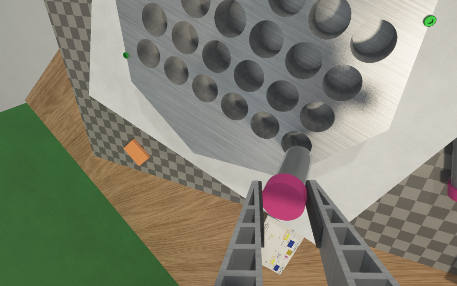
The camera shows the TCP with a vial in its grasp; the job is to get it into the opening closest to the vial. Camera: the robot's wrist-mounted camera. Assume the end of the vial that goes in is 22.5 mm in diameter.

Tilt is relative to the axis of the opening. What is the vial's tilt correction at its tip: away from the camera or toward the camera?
The tip needs 7° toward the camera.

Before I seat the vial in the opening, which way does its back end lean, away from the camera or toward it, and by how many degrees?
Toward the camera, by 7 degrees.

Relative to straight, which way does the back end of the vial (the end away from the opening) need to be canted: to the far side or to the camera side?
Far side

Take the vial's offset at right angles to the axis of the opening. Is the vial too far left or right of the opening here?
right

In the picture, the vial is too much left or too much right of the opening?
Too much right

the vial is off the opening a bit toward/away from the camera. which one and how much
away, 3 mm

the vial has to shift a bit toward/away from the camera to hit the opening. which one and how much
toward, 3 mm
